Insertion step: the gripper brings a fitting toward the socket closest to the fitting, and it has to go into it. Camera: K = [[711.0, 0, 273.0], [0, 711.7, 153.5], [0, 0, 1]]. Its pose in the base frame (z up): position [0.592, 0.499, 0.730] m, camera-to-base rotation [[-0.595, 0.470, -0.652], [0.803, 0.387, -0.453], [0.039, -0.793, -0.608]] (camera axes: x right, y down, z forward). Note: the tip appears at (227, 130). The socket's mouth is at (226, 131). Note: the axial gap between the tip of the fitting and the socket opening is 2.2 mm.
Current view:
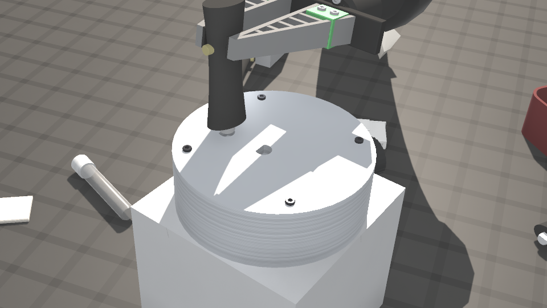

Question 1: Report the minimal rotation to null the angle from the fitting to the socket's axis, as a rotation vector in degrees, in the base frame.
[-4, 3, 0]
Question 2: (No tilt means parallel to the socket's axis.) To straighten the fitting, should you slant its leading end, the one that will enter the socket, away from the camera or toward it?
away
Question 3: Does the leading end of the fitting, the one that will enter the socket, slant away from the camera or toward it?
toward
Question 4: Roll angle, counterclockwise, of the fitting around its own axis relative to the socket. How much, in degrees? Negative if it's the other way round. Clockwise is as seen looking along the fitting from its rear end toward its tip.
-10
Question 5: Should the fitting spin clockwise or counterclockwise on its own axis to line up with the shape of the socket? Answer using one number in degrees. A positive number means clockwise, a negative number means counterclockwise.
-10
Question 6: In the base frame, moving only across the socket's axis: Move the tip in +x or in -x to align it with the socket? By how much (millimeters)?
-x, 1.2 mm
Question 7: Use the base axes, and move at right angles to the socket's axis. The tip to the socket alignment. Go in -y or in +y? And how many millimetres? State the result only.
-y, 1.2 mm
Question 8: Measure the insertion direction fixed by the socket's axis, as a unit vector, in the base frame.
[0.00, 0.00, -1.00]
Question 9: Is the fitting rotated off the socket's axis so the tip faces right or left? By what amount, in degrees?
Right, 1 deg
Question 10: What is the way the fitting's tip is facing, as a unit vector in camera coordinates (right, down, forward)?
[-0.02, 0.85, 0.53]
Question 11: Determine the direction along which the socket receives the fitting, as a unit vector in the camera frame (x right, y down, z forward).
[-0.04, 0.79, 0.61]
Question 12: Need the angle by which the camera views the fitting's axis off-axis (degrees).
60 deg
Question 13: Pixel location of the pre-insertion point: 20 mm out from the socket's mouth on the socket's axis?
(226, 100)
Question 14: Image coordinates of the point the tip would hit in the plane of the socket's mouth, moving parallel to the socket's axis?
(227, 133)
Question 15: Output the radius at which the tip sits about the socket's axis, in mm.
1.7 mm
